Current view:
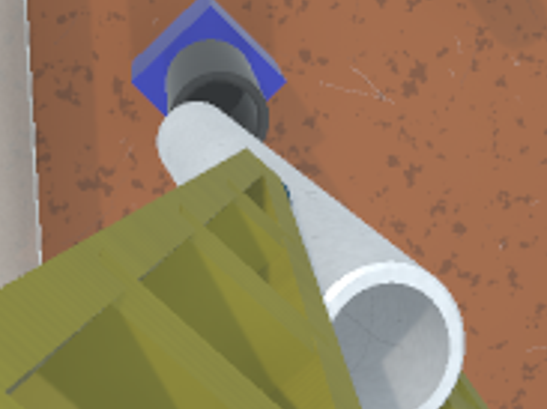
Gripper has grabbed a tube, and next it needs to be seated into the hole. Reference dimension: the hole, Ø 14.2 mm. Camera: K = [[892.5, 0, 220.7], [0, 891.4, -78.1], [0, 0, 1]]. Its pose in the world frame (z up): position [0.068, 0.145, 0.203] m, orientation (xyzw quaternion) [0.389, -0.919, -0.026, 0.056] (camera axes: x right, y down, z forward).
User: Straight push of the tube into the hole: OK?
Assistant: No. Tilt the tube's back end 8 deg left and 7 deg away from the camera, pivoting on its tip. Move the tube 4.9 mm right. Then push it straight in.
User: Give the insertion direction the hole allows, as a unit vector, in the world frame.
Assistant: [0.00, 0.00, -1.00]
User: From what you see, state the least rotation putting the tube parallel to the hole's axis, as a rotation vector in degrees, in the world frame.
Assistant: [-11, -1, 0]
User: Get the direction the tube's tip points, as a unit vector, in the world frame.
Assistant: [-0.02, 0.18, -0.98]
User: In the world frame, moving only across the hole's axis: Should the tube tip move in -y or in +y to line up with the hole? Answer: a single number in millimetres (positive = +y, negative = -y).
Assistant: -4.3
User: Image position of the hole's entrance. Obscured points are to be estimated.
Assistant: (219, 120)
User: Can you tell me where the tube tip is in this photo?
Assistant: (195, 140)
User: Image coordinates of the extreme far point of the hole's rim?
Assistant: (227, 157)
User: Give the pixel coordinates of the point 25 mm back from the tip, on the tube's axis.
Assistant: (224, 172)
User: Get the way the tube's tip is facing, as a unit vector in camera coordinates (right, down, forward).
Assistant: [-0.20, 0.05, 0.98]
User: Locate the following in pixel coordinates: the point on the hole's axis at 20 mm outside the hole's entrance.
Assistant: (229, 159)
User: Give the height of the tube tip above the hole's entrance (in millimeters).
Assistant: 6.8
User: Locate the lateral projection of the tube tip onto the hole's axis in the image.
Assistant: (222, 132)
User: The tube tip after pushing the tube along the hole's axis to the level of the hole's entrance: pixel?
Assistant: (193, 128)
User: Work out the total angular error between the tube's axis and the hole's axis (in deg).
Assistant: 11
